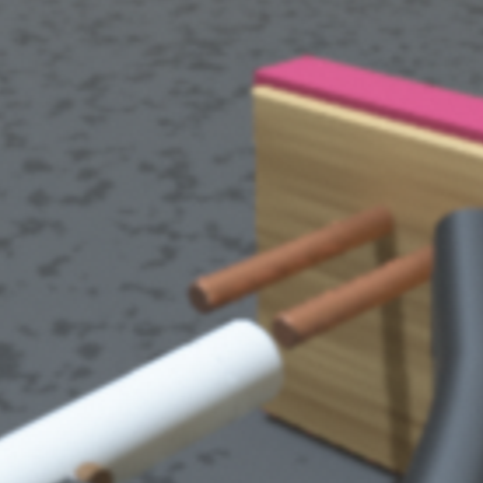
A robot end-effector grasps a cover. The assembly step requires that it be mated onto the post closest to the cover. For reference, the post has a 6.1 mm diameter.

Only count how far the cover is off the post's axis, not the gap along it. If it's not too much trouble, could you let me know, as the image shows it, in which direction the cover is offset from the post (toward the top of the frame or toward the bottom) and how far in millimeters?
Toward the bottom of the frame, 1.9 mm

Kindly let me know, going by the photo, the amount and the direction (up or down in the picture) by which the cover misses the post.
Down, 1.9 mm

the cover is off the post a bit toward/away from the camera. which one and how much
away, 1.5 mm

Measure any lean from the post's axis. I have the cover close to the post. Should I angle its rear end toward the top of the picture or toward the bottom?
Top
